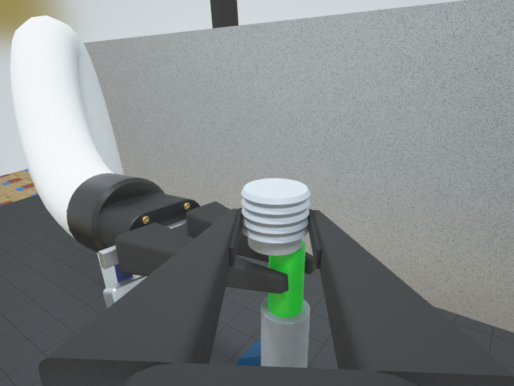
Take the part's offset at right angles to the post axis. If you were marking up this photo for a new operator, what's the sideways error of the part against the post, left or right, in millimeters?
Left, 6.1 mm
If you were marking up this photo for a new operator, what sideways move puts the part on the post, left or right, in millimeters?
Right, 6.1 mm
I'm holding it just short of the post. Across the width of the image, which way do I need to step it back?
To the right.
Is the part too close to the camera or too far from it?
Too close
